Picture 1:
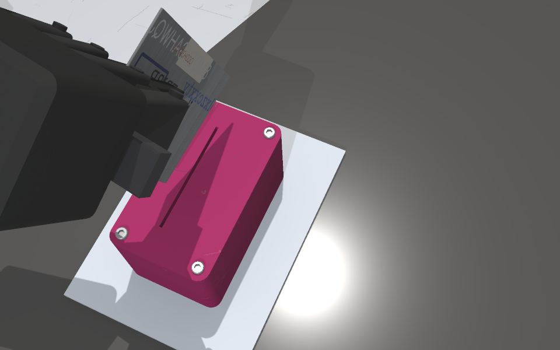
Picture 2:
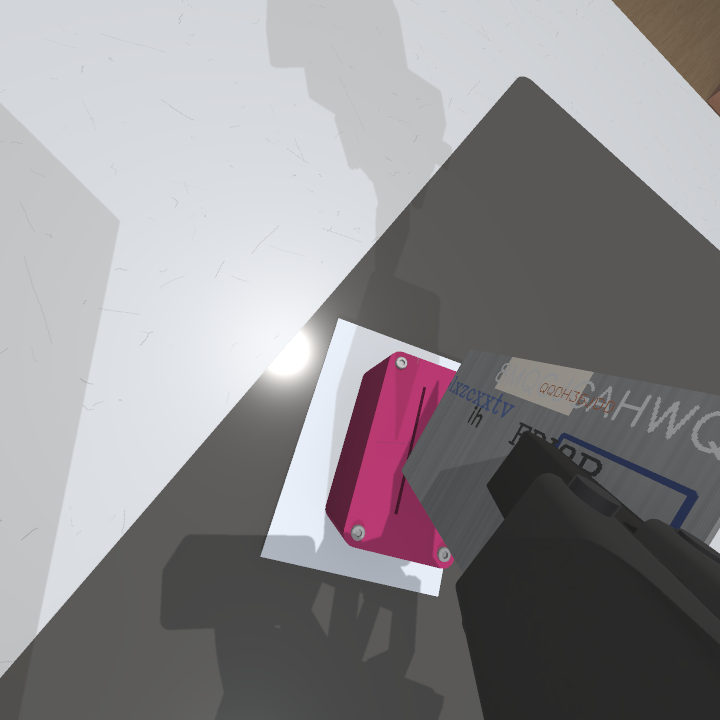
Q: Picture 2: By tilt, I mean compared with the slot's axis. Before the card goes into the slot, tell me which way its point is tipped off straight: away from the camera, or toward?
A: Away
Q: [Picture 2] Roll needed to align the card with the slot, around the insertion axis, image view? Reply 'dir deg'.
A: ccw 9
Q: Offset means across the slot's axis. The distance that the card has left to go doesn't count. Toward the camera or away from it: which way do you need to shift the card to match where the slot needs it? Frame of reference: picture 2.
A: Toward
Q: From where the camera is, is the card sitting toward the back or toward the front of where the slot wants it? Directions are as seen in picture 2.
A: back
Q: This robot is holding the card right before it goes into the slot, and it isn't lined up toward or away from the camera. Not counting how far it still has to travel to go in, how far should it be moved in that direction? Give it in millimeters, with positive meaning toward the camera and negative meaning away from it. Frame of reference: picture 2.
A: +3.9 mm
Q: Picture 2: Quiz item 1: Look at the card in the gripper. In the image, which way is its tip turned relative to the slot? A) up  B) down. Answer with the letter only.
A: A
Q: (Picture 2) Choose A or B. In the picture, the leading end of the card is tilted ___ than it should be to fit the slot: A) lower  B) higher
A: B
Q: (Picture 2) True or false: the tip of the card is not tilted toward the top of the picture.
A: False
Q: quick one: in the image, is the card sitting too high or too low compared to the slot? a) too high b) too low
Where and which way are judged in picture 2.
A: a
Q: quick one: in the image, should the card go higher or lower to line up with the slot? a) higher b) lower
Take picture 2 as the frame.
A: b
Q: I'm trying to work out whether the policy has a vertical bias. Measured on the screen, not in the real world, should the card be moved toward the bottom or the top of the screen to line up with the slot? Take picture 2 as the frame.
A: Bottom
